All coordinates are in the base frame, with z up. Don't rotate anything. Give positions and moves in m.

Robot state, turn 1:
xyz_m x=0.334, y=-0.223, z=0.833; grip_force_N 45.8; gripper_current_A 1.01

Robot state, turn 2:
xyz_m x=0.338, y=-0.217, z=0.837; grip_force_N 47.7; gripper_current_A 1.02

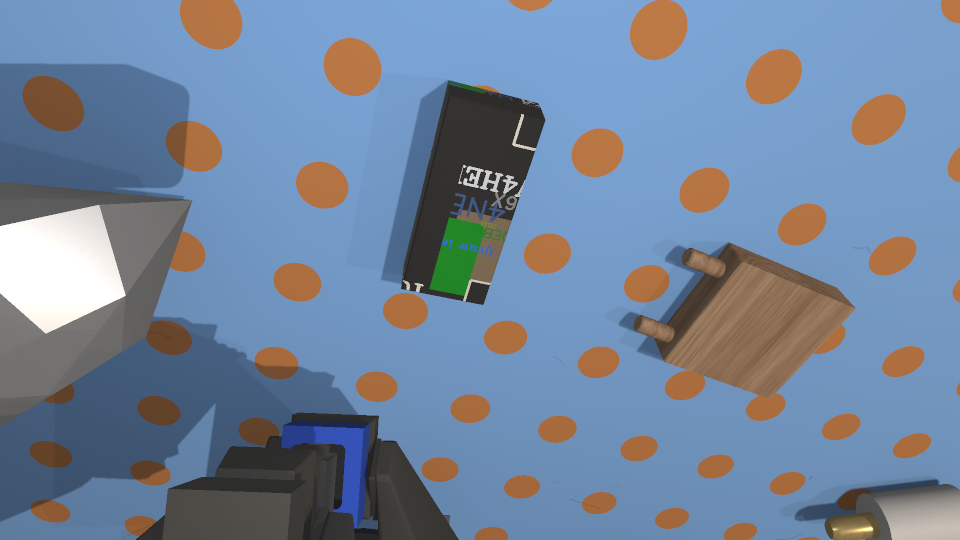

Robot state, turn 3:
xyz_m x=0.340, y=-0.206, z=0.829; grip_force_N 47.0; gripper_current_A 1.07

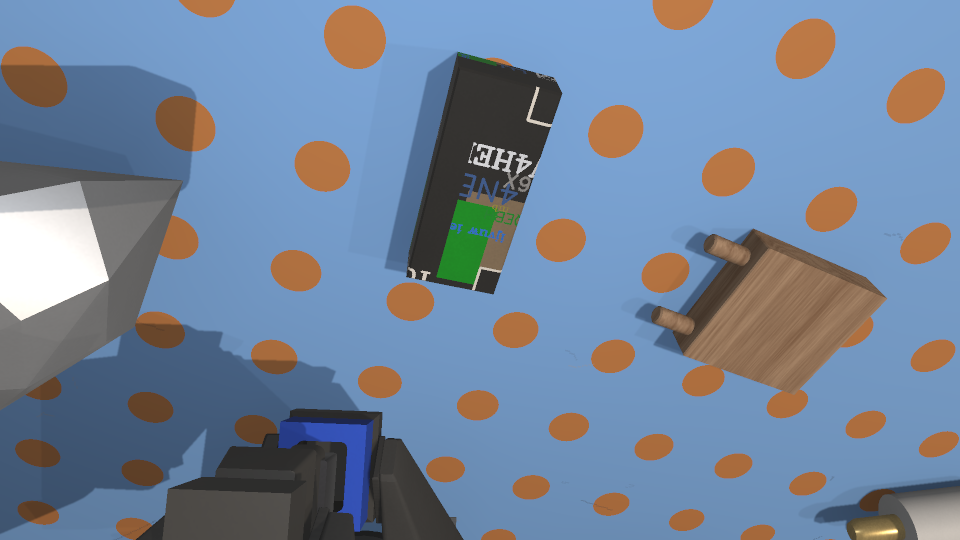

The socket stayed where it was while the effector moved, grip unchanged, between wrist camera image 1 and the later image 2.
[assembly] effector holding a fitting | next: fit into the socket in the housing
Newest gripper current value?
1.07 A
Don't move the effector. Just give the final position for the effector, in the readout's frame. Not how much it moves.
x=0.340, y=-0.206, z=0.829
